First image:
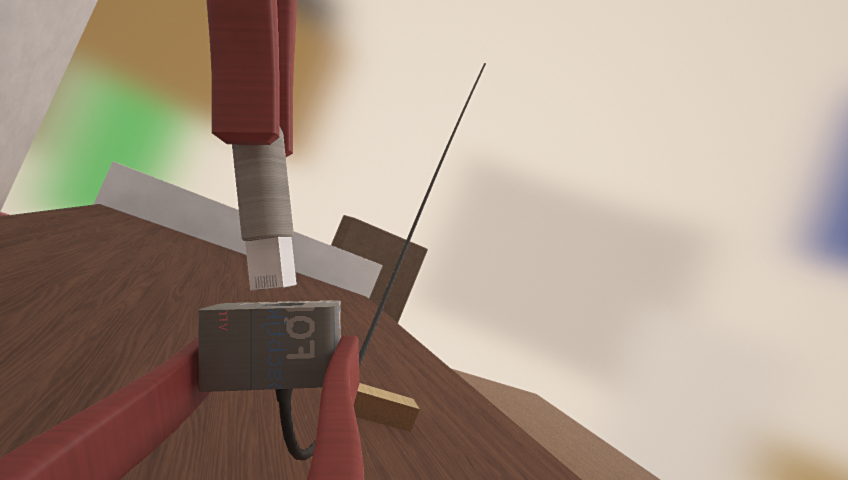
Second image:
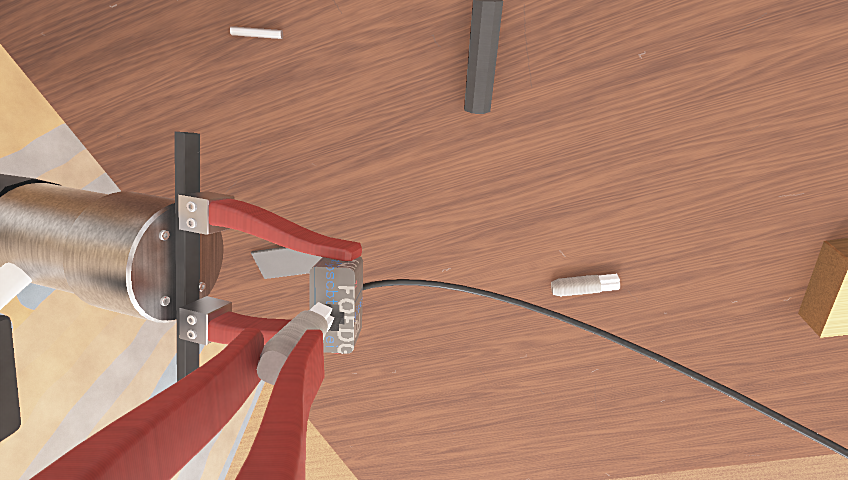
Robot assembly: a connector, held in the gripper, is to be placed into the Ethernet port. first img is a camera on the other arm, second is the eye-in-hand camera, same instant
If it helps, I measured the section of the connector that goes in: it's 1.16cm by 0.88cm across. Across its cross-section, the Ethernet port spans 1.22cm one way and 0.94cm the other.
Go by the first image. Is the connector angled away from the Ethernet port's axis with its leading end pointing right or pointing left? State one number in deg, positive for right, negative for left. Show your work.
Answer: Leading end at x=273, y=287
30 mm back along its center line: x=263, y=189
If it were straight, that would be at x=273, y=188
The difference has a component of 10.1 px left
At about 3.5 px/mm, that's 10.1 / 3.5 = 2.9 mm
Its back end leans asin(2.9 / 30) = 6° that way, so its leading end points right
=> +6

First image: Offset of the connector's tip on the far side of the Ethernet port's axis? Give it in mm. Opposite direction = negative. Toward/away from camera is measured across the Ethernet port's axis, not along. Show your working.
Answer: The first image: leading end at x=273, y=287, Ethernet port at x=283, y=304
The second image: leading end at x=320, y=317, Ethernet port at x=330, y=317
Let g be the gap along the axis, d the offset away from the first image's camera, and s the offset to the right in the first image
s ≈ -2.9 mm
In the first image it looks 5.2 mm out along the axis: 1.0 g + 0.1 d = 5.2
In the second image it looks -3.9 mm across the axis (right is positive): 0.73 d + 0.68 s = -3.9
Solving: g = 5.5 mm, d = -2.6 mm
=> -2.6

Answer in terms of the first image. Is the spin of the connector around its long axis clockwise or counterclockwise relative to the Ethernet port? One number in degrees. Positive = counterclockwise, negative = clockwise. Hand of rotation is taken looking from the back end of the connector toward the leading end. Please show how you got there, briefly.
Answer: Across its leading end, its midline runs from x=257, y=289 to x=290, y=286
Matched to the Ethernet port, that would run from x=254, y=290 to x=293, y=285
So it's rolled about 21° clockwise
=> -21
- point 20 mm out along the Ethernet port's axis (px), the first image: x=283, y=240
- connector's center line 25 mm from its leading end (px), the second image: x=302, y=337
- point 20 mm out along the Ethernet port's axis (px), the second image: x=319, y=337
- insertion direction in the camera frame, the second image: [0.02, -0.20, 0.98]
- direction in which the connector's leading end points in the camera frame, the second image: [0.03, -0.11, 0.99]
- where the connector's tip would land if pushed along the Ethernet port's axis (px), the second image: x=323, y=312
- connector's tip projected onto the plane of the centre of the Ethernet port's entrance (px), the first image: x=273, y=306

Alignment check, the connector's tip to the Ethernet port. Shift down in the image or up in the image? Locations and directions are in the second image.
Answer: down

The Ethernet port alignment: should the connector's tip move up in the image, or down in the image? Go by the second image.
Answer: down
